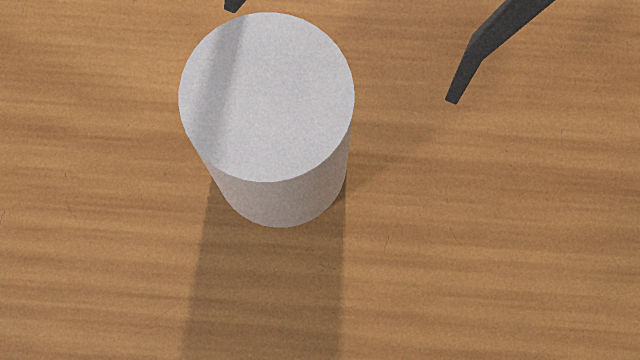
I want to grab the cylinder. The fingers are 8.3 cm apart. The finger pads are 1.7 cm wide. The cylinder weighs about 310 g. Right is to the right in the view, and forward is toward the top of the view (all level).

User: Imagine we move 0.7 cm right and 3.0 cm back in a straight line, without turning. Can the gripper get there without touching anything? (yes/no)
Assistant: no
